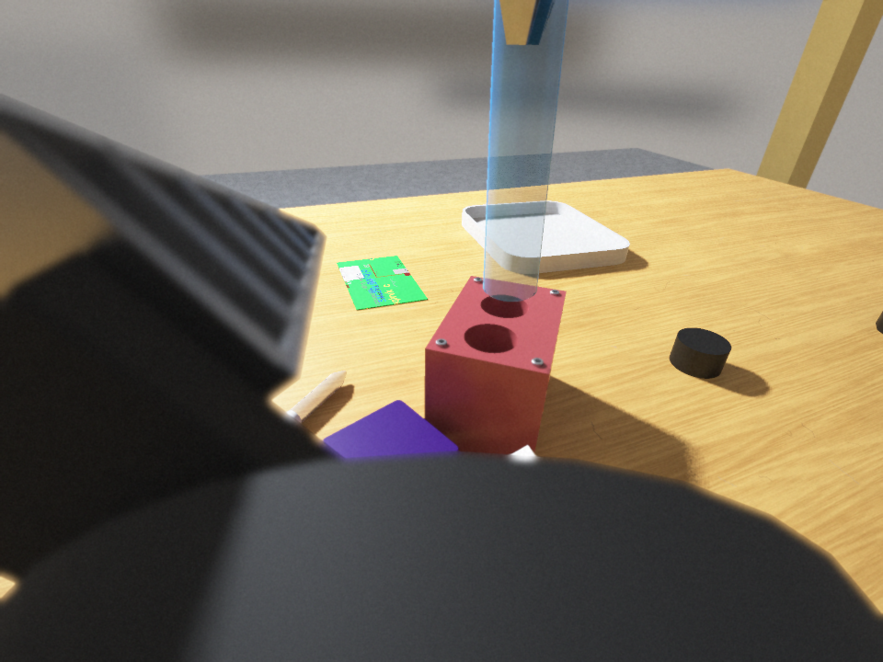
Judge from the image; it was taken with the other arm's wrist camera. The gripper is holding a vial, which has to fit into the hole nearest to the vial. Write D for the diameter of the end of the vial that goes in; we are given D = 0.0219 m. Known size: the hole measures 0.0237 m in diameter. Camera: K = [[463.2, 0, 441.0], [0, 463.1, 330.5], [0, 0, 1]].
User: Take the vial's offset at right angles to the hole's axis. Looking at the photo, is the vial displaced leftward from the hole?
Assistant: No
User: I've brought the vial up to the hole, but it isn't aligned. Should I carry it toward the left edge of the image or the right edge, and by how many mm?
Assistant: The left edge, 5.7 mm
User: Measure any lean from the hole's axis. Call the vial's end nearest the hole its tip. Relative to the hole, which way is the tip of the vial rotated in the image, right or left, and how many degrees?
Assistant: Right, 2 degrees
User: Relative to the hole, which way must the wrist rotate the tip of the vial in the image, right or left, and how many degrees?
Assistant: Left, 2 degrees
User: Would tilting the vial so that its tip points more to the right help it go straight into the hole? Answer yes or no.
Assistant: no
